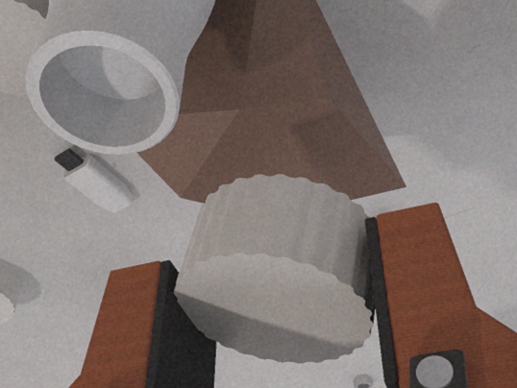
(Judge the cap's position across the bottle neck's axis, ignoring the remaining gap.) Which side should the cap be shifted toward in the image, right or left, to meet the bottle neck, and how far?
Left, 34.8 mm
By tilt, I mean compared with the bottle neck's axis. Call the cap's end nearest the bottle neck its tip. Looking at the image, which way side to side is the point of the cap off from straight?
Right
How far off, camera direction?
12.4 mm too far from the camera.
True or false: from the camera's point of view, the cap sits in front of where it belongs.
False
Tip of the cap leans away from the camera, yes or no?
No
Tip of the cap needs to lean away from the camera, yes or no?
Yes
